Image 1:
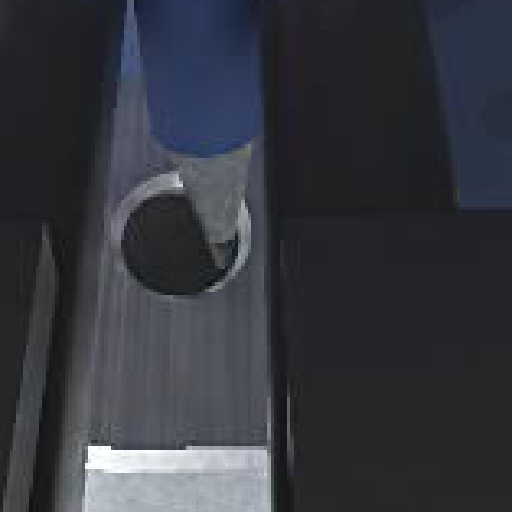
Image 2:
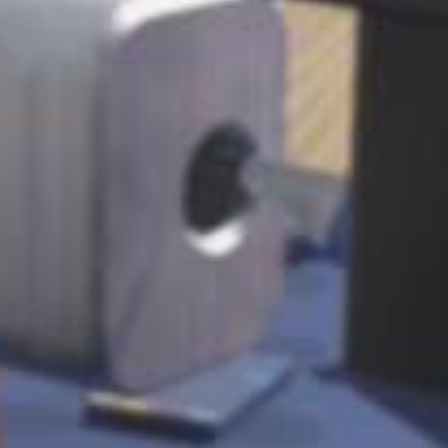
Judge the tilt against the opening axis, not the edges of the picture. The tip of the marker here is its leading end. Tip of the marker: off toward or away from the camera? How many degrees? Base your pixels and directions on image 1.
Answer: Toward, 14.3°

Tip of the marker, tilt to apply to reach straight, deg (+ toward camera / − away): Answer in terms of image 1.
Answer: -14.3°

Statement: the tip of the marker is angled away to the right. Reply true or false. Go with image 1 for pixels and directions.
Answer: true

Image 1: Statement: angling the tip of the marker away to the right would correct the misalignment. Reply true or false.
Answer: false

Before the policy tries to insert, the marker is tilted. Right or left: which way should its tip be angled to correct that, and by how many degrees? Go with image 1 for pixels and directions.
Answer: Left, 1.7 degrees

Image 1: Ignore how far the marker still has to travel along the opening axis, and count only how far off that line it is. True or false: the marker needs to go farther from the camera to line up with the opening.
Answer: True

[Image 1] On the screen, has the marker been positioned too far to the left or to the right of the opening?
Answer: It has been positioned too far to the right.
